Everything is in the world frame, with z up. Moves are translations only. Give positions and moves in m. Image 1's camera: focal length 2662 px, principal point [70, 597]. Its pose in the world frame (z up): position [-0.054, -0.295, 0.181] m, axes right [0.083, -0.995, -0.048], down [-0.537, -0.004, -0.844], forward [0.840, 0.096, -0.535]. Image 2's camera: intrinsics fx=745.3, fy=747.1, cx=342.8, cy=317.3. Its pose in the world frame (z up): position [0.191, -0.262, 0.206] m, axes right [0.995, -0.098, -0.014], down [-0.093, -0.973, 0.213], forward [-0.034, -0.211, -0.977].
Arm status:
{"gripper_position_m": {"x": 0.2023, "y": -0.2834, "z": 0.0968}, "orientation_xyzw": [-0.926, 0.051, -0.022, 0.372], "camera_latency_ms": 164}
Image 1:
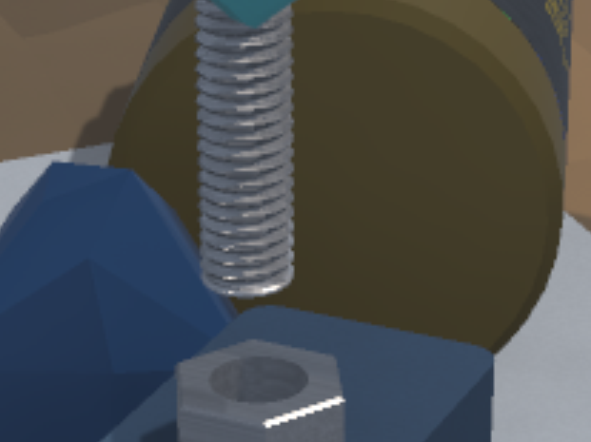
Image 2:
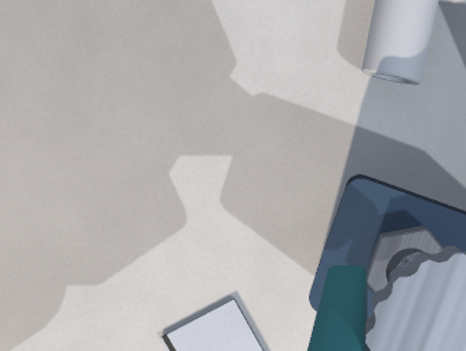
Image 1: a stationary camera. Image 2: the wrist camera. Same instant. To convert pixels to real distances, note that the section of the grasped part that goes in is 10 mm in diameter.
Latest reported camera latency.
164 ms
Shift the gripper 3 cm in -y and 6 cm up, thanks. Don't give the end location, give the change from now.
{"x": 0.0000, "y": -0.0300, "z": 0.0600}
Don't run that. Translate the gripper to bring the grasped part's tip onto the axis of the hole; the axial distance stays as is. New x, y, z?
{"x": 0.2014, "y": -0.2845, "z": 0.0968}
